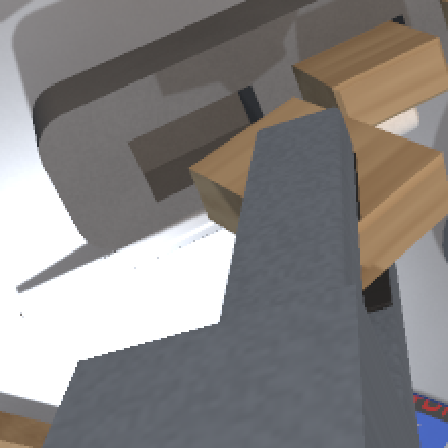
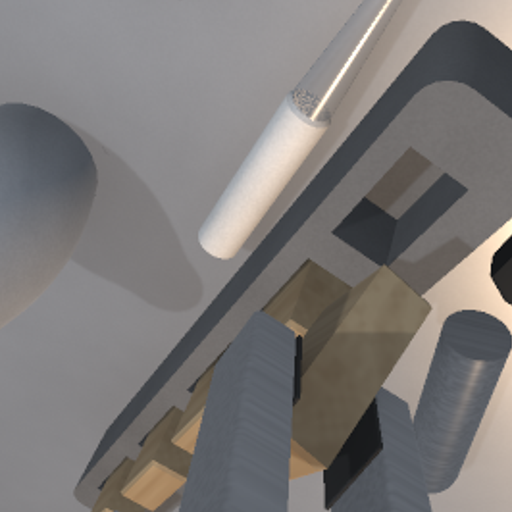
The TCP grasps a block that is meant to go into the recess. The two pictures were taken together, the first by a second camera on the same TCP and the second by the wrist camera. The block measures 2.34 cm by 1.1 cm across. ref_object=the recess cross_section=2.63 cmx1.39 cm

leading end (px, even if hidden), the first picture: (248, 155)
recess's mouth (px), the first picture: (204, 143)
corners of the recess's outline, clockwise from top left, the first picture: (127, 142), (251, 84), (275, 144), (156, 202)
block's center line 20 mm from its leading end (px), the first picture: (327, 192)
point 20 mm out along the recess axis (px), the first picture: (231, 175)
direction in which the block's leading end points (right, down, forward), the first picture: [-0.68, -0.27, 0.68]
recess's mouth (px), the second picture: (396, 212)
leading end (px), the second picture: (377, 305)
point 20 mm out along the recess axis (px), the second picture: (379, 277)
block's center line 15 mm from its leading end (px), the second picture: (334, 365)
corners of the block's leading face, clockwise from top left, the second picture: (332, 307), (388, 266), (428, 302), (367, 338)
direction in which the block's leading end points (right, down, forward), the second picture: [0.53, -0.69, 0.49]
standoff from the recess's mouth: 22.0 mm
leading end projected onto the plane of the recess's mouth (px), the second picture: (395, 232)
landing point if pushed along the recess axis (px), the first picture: (216, 122)
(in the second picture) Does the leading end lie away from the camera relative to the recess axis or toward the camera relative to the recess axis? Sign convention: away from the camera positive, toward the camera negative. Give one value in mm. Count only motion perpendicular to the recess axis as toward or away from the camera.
4.7
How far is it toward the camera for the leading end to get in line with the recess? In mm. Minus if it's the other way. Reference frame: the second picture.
4.7
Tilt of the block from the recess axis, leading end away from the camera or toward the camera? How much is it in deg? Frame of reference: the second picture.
12° toward
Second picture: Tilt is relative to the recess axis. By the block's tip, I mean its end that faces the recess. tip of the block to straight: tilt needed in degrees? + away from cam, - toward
+12°
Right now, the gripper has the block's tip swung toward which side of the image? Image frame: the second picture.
Right
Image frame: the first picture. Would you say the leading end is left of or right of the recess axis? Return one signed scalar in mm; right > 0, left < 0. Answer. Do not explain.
2.7
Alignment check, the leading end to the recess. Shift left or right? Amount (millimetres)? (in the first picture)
2.7 mm left
